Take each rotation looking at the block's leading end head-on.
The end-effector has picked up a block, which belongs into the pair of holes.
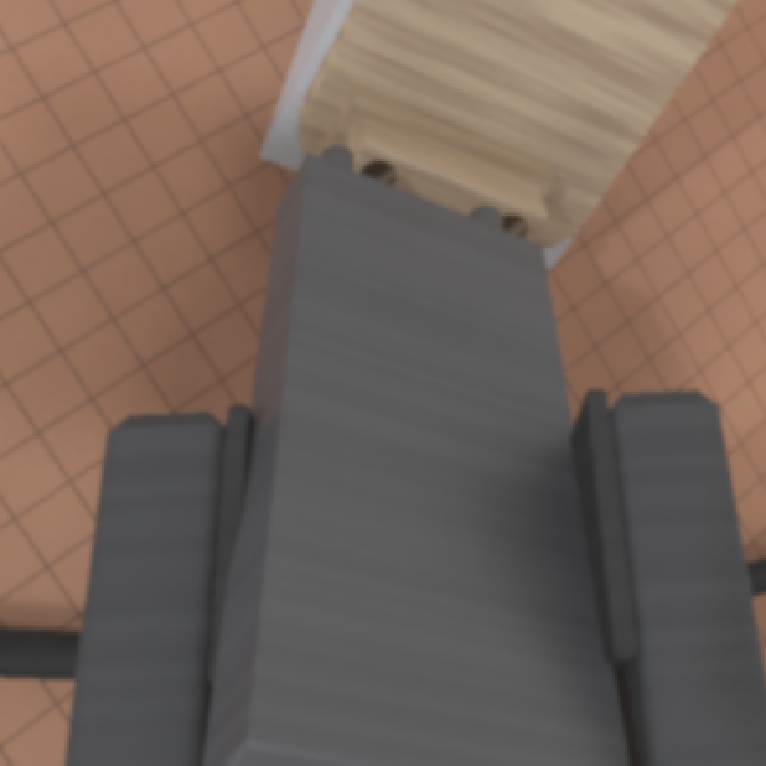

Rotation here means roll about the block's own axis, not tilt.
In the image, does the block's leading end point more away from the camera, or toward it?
Away
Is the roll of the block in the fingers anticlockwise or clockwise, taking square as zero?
Anticlockwise
